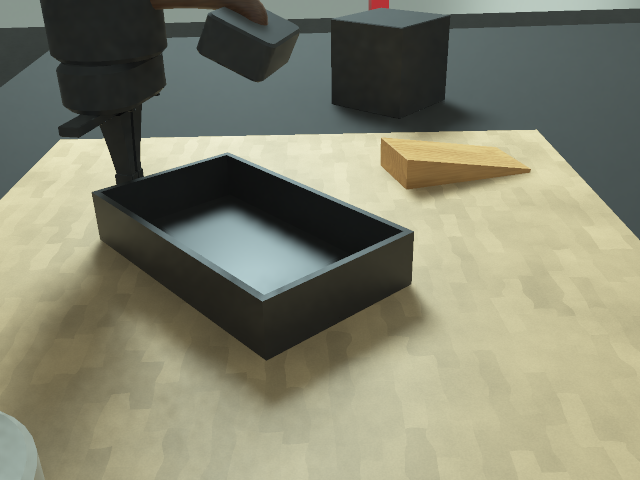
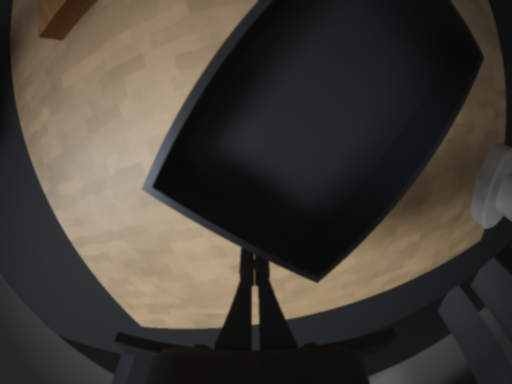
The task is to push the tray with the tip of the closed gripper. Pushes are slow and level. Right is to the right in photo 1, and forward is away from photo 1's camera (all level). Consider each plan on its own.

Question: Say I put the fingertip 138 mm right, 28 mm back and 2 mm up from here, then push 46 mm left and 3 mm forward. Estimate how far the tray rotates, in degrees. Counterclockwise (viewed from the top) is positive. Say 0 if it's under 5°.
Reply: 16

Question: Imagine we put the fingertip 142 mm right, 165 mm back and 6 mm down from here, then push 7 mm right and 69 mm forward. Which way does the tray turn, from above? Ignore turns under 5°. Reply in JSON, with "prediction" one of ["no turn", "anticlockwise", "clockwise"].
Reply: {"prediction": "anticlockwise"}

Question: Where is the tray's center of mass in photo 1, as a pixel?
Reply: [244, 244]

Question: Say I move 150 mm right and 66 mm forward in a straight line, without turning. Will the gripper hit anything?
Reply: Yes

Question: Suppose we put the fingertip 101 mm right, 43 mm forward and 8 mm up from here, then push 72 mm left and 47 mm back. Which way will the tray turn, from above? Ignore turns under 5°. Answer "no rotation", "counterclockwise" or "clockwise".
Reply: counterclockwise
